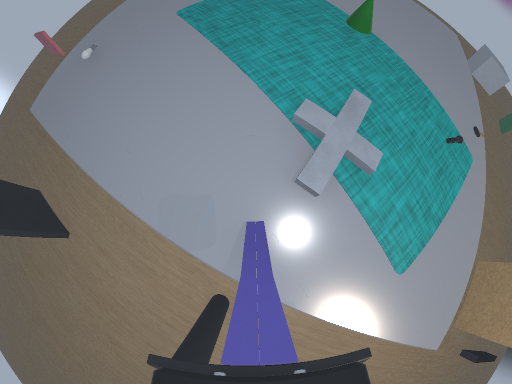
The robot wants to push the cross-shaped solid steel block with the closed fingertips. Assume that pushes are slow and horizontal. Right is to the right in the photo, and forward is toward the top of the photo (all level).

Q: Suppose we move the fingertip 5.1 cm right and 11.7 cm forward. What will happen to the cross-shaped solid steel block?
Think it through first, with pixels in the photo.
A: The push goes from (255, 225) to (305, 105).
In the photo, it goes mostly up.
The center of mass is at (339, 135).
The push's line passes left of the center of mass.
Pushing up, left of the center of mass, turns it clockwise.
Answer: It slides, and turns clockwise by about 20° (seen from above).
